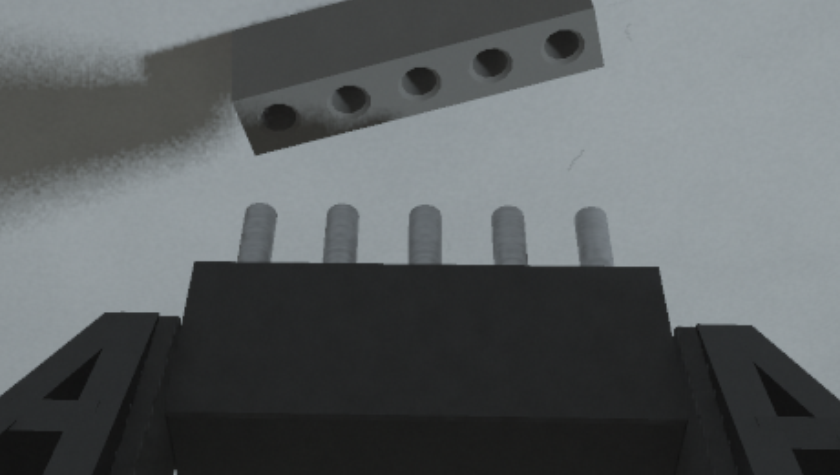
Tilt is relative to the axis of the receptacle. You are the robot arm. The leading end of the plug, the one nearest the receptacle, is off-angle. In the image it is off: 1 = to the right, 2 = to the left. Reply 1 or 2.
1
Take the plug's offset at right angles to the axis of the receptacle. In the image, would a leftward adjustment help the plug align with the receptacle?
No
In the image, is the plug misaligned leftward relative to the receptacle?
Yes
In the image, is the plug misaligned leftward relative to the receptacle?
Yes
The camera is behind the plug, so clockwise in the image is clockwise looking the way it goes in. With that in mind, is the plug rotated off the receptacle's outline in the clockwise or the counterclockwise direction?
It's rotated off in the clockwise direction.
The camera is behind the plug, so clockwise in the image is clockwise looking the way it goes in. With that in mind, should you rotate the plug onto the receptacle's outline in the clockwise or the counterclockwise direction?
Rotate it in the counterclockwise direction.
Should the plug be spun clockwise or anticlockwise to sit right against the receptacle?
anticlockwise
